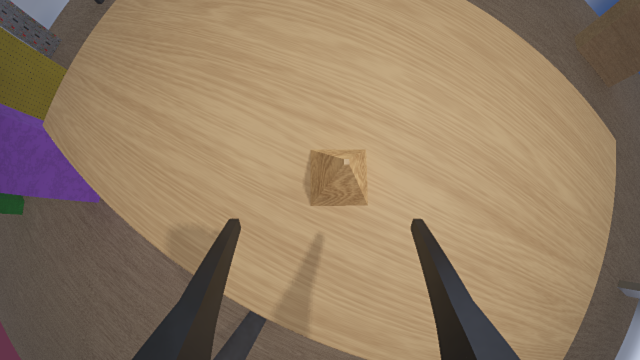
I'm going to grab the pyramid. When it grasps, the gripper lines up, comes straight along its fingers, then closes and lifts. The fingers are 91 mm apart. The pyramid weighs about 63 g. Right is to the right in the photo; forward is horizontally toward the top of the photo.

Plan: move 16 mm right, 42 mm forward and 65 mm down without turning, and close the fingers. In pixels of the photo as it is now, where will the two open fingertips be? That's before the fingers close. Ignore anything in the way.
(287, 165) and (399, 166)

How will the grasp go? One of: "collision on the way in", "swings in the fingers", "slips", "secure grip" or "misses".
secure grip

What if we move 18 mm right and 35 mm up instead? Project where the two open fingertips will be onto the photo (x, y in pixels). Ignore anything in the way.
(253, 229) and (476, 224)

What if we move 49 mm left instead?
(165, 218) and (318, 225)

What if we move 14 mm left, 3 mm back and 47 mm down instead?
(243, 223) and (369, 225)

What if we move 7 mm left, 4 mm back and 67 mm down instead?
(258, 222) and (373, 223)

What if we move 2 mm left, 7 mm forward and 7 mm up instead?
(231, 210) and (411, 210)

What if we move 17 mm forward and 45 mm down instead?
(261, 195) and (389, 195)

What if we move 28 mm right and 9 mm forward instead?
(291, 206) and (455, 204)

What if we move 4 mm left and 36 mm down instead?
(252, 220) and (387, 220)
